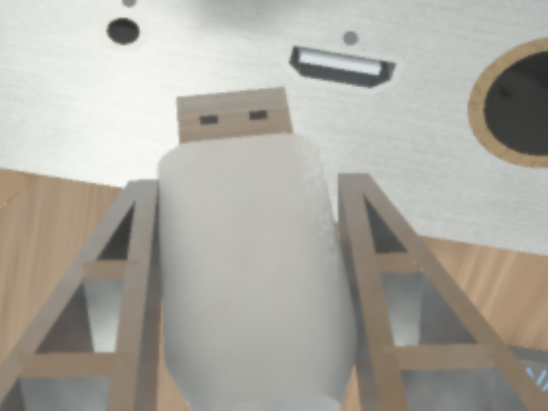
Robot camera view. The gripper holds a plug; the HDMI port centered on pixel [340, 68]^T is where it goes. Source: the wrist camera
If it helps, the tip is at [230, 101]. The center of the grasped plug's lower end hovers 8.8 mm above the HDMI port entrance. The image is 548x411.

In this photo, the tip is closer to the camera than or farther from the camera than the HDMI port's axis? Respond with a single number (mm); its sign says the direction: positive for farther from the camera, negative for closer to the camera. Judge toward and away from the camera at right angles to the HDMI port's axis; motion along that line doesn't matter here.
-3.2
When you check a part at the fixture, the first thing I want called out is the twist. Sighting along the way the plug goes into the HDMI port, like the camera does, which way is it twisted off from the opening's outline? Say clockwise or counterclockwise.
counterclockwise
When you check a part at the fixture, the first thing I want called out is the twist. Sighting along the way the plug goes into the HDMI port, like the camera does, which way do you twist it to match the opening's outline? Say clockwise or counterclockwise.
clockwise
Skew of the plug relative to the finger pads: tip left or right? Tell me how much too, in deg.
left, 5 degrees
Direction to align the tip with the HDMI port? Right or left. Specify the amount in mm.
right, 15.0 mm
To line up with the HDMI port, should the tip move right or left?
right
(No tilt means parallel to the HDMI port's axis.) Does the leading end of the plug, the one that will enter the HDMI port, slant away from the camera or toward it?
toward
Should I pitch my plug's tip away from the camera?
Yes.
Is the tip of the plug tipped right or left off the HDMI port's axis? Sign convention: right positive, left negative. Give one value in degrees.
-4
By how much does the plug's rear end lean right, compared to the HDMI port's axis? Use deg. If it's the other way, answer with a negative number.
4
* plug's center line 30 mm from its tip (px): [260, 336]
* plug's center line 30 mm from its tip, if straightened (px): [234, 306]
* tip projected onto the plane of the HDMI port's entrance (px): [230, 58]
